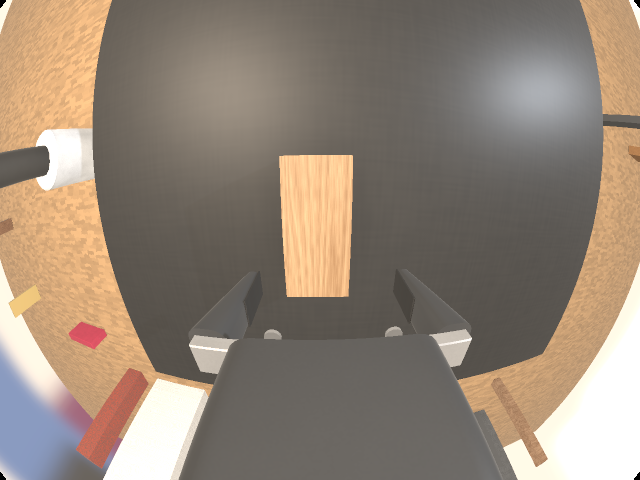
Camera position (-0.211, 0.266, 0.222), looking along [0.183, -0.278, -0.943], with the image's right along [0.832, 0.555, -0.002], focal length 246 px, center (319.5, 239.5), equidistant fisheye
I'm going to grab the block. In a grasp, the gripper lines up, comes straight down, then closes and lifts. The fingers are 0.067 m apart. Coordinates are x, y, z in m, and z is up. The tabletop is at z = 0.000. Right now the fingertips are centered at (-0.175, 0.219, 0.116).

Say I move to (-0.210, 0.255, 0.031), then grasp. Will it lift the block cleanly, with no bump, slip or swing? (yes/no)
yes

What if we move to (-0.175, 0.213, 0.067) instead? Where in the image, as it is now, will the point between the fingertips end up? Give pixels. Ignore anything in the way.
(321, 253)

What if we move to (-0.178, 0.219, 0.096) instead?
(322, 262)

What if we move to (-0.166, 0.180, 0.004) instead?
(310, 259)

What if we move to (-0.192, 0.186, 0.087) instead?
(276, 284)
